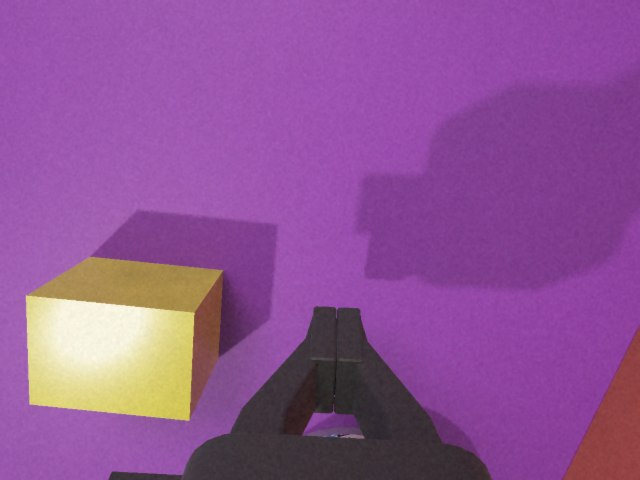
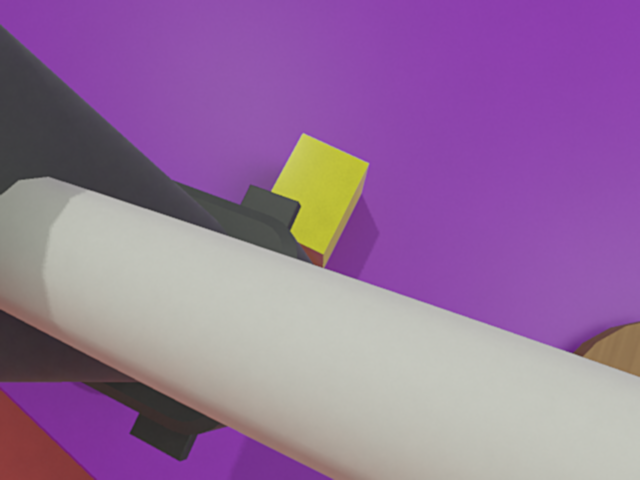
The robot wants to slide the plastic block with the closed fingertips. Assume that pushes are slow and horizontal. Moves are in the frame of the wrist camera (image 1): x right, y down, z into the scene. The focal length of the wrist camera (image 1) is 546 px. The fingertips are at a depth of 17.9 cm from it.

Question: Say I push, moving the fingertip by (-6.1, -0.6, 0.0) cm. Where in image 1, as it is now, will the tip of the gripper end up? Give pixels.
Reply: (150, 314)

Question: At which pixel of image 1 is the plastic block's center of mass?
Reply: (135, 331)

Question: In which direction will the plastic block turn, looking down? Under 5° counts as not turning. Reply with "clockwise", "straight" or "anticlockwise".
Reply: anticlockwise
